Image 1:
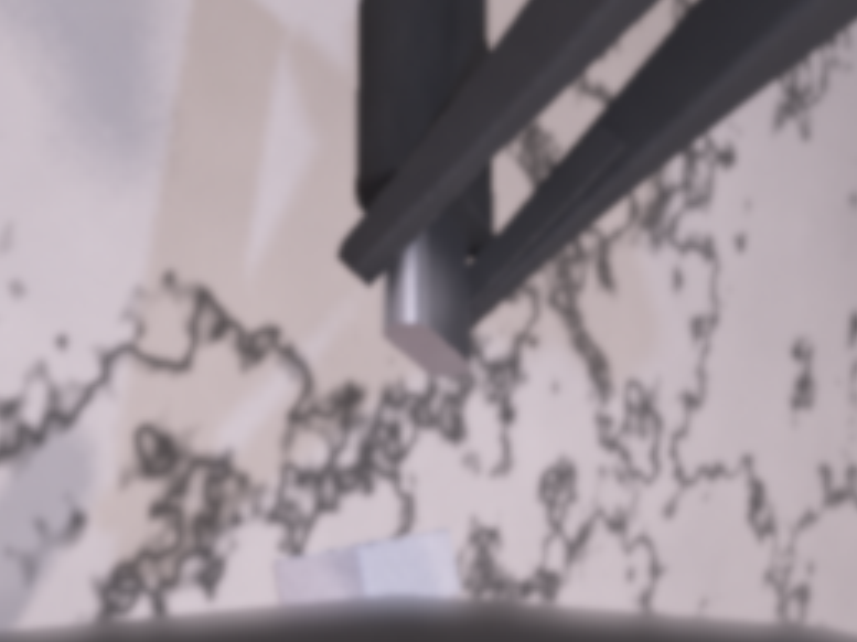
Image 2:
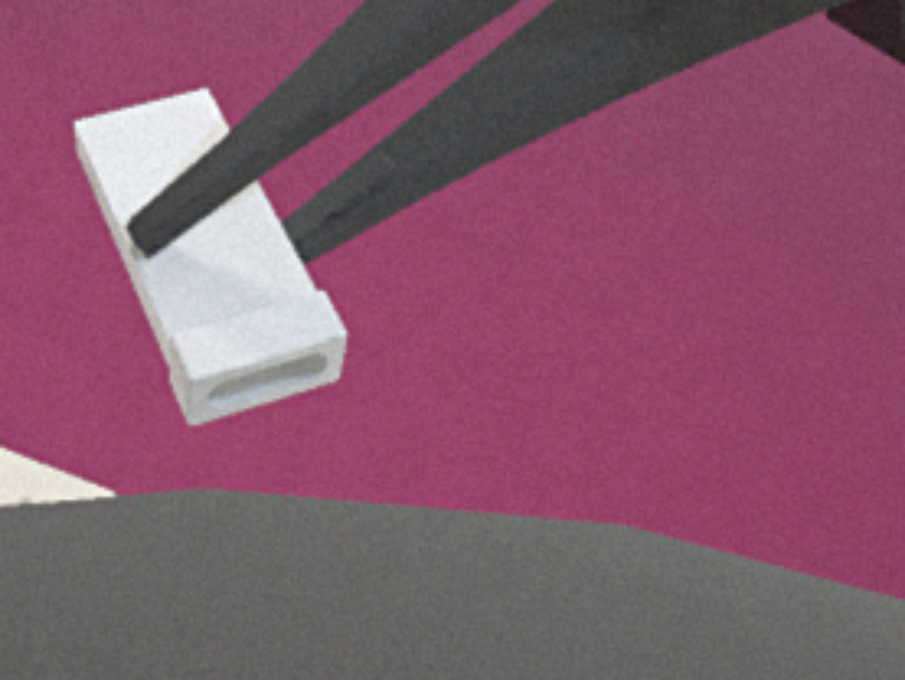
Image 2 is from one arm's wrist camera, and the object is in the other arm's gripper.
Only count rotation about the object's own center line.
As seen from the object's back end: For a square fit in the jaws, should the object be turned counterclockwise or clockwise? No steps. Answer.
clockwise

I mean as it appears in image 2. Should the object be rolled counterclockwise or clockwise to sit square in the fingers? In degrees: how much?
27 deg counterclockwise

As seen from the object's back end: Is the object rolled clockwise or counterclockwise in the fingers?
counterclockwise
